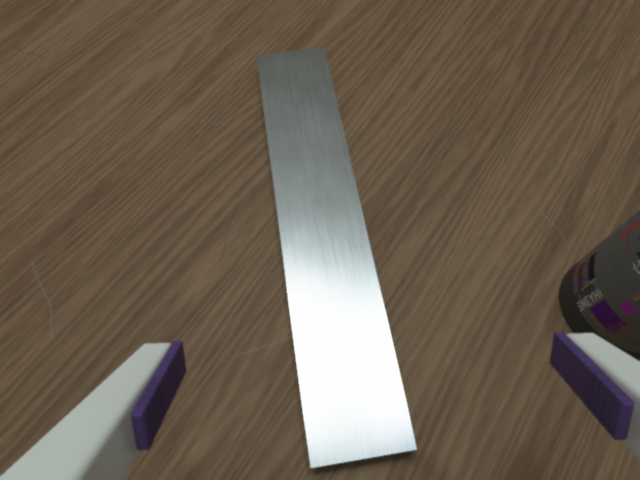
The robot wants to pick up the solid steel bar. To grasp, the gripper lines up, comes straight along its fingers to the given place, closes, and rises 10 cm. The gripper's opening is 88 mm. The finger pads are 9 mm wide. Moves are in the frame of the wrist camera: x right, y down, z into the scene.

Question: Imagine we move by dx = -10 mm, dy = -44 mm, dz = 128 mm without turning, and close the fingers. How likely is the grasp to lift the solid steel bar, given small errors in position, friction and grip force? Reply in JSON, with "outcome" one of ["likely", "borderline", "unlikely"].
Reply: {"outcome": "borderline"}

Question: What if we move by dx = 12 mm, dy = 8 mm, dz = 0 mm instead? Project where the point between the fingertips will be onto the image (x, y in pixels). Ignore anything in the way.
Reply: [416, 384]

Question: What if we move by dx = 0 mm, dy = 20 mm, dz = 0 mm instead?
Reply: [367, 435]

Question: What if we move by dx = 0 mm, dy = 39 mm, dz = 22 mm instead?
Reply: [359, 467]

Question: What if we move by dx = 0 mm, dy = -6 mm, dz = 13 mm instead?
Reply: [362, 319]

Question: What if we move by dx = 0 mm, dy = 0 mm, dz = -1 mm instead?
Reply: [368, 352]

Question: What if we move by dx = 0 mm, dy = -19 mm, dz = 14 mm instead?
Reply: [362, 270]

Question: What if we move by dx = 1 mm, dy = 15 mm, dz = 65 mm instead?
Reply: [351, 350]
